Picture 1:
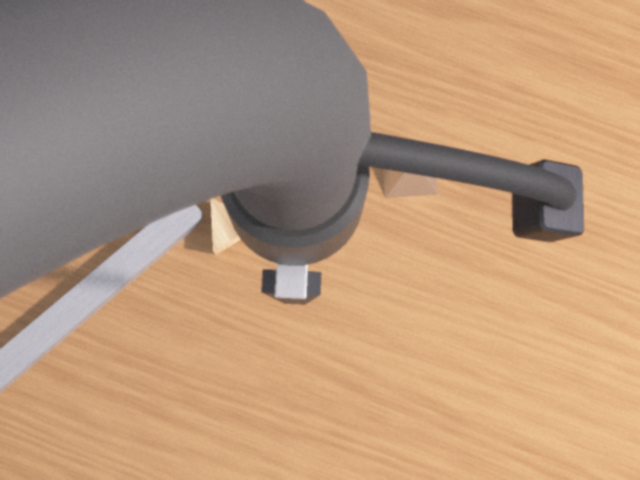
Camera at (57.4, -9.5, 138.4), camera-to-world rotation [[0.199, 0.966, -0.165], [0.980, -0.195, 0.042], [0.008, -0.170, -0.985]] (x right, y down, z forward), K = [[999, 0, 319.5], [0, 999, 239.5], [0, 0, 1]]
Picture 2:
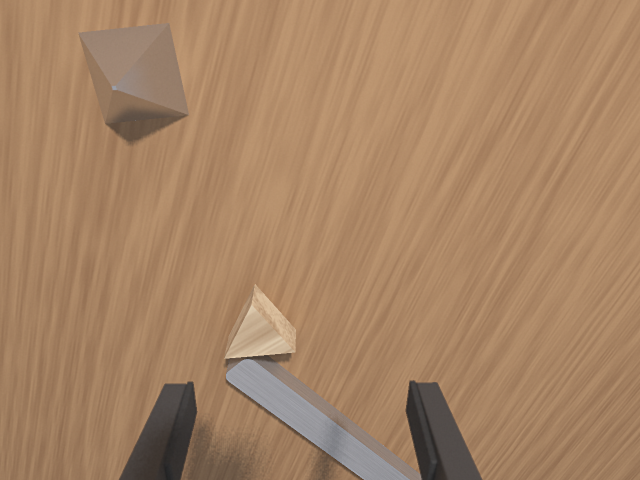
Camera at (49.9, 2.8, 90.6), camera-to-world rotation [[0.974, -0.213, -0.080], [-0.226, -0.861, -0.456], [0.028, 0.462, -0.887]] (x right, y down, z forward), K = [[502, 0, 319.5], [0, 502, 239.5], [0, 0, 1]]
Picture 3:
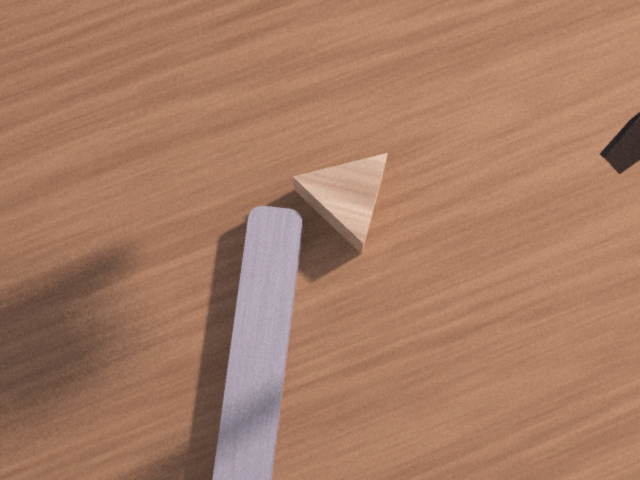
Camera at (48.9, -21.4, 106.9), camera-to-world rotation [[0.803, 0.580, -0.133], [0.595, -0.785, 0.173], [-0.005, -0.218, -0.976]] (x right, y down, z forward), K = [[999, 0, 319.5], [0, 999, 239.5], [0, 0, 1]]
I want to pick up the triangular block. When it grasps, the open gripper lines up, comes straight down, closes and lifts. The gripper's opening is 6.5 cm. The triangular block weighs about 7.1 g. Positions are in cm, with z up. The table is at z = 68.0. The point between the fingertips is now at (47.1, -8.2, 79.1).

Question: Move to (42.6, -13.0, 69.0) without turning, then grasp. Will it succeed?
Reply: Yes.
